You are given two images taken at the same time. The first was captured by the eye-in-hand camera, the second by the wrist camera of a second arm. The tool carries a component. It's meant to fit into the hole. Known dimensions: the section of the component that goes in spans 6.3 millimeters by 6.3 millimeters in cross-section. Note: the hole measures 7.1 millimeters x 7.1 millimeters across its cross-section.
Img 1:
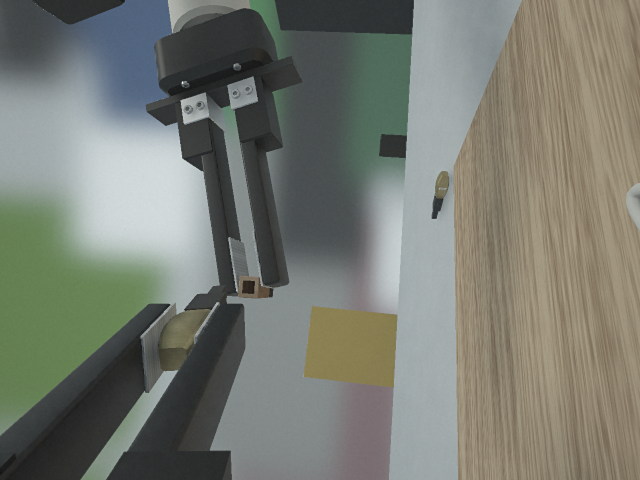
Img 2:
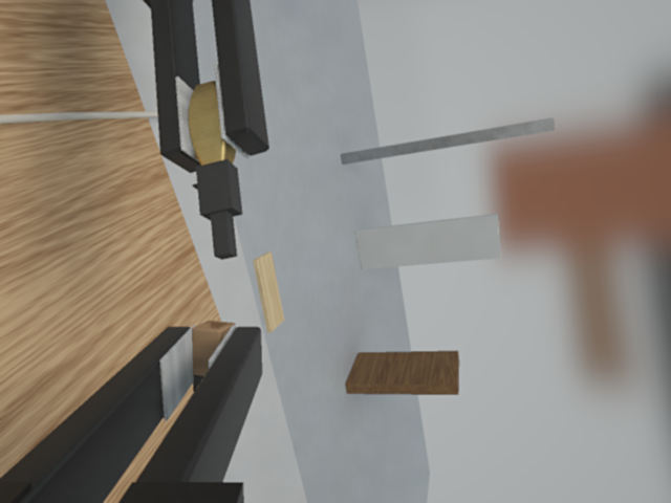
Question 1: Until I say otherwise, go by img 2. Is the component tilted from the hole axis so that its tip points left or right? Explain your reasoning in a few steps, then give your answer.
Tip at (225, 256)
50 mm back along its center line: (213, 133)
If it were straight, that would be at (224, 115)
The difference has a component of 10.6 px left
At about 2.8 px/mm, that's 10.6 / 2.8 = 3.8 mm
Its back end leans asin(3.8 / 50) = 4° that way, so its tip points right
So: Right
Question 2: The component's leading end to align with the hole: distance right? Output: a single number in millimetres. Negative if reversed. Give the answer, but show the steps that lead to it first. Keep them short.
Tip at (225, 256), hole at (214, 325)
Gap along the axis ≈ 25.3 mm
Pushed straight in, it lands at (226, 324)
Its miss has a component of 12.6 px right
Scale that way ≈ 2.81 px/mm
Offset = 12.6 / 2.81 = 4.5 mm
So: -4.5
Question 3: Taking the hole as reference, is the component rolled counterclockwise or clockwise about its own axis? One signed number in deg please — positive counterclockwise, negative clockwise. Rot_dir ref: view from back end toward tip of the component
5
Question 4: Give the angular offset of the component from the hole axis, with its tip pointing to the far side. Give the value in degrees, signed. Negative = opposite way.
-22
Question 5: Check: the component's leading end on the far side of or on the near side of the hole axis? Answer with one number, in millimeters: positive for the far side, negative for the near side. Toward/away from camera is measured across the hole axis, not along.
0.0
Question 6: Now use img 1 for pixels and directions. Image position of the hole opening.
(248, 287)
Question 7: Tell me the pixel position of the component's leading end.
(220, 291)
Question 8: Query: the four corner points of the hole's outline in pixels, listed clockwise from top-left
(242, 280), (255, 280), (254, 294), (241, 293)
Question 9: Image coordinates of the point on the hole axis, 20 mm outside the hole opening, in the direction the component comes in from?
(232, 287)
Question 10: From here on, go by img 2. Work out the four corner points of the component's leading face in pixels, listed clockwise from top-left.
(213, 256), (230, 253), (237, 256), (221, 260)
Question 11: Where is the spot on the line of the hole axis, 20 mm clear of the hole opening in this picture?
(213, 271)
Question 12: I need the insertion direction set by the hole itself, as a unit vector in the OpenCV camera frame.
[-0.02, 0.99, 0.11]
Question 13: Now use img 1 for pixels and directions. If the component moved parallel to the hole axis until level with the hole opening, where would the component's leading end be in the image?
(241, 290)
